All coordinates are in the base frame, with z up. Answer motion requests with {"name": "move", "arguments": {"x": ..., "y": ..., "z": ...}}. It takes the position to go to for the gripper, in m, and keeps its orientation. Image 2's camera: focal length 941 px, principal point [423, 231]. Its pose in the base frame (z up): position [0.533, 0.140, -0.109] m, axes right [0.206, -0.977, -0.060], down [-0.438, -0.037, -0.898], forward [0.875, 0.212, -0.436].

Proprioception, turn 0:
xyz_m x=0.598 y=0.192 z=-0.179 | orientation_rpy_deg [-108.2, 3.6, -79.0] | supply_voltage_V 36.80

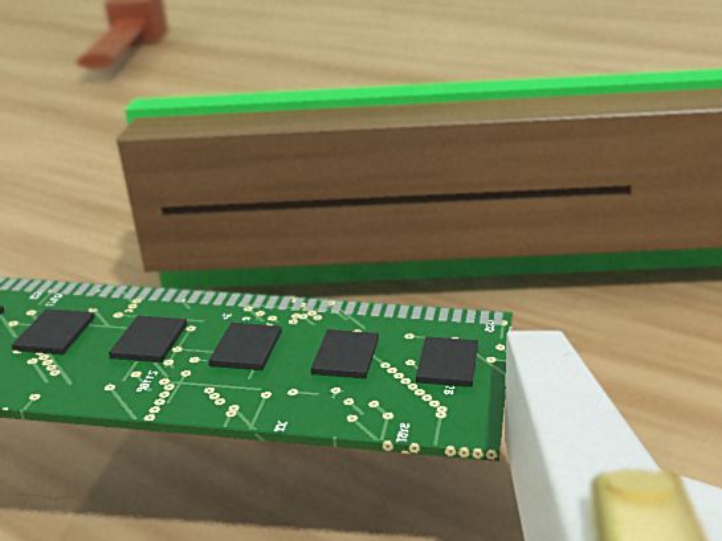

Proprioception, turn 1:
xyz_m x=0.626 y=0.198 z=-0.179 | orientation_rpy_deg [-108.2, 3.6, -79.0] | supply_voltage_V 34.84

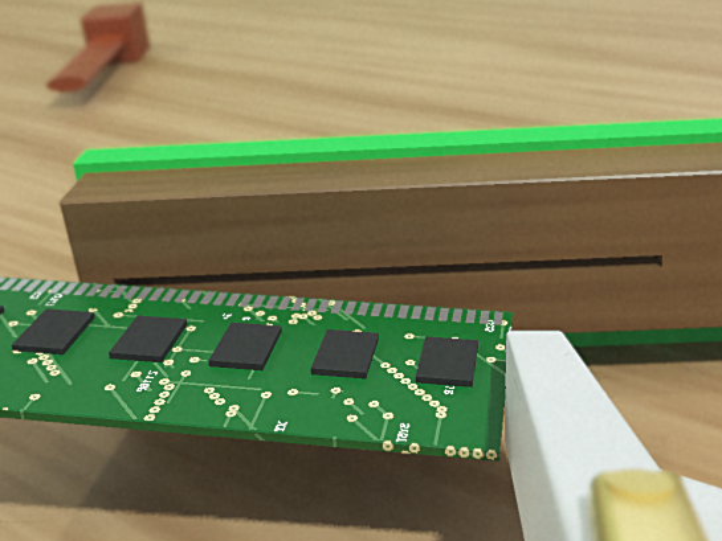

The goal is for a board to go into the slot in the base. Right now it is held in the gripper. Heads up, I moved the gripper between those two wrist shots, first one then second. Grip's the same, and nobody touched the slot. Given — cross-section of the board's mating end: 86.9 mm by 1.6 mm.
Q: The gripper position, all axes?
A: x=0.626 y=0.198 z=-0.179

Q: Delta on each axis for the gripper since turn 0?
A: x=0.028 y=0.006 z=0.000

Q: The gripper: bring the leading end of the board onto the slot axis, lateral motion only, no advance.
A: {"name": "move", "arguments": {"x": 0.630, "y": 0.175, "z": -0.180}}
